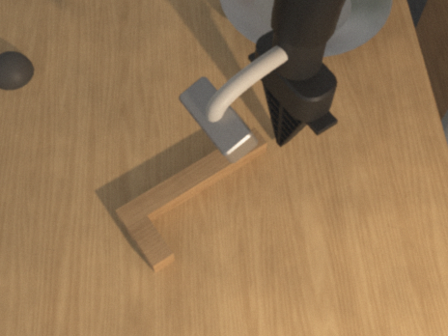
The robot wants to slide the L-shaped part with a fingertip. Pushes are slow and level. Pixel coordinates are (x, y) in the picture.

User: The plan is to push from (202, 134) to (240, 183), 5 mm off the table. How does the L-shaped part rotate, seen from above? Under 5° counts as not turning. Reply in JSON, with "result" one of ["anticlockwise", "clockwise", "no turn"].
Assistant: {"result": "clockwise"}
